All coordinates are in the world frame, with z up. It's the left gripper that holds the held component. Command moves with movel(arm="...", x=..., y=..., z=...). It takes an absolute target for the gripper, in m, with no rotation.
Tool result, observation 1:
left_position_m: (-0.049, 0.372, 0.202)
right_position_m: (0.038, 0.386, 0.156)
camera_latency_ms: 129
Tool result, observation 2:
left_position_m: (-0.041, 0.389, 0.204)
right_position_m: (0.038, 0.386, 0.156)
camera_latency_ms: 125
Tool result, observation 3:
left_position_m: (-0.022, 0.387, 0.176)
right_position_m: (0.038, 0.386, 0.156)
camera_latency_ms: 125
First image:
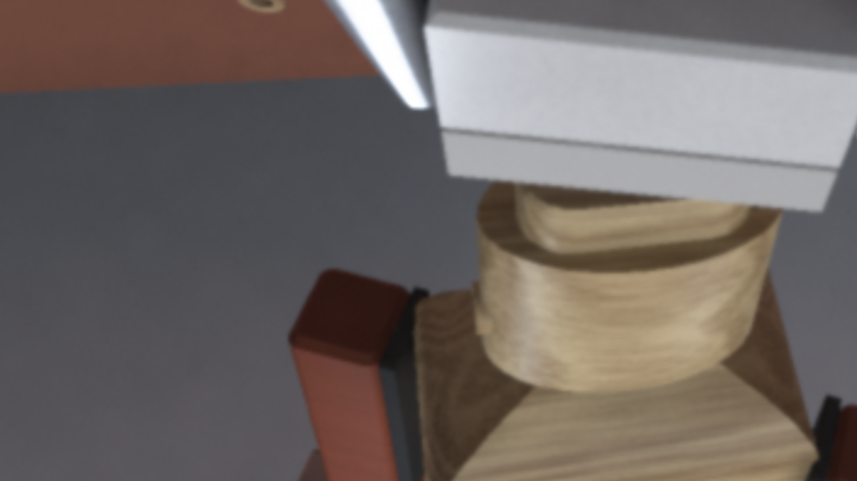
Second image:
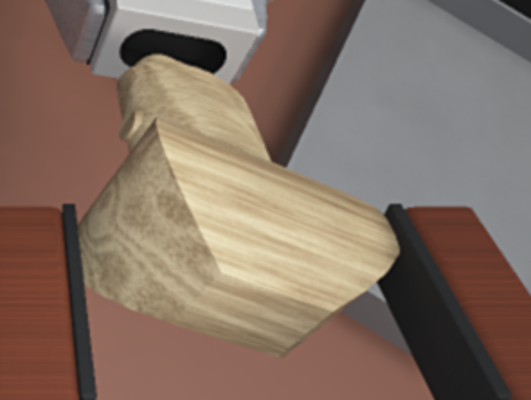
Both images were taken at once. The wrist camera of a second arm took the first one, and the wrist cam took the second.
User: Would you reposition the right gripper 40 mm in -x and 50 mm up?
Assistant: movel(arm="right", x=-0.002, y=0.386, z=0.206)
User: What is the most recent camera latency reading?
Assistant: 125 ms
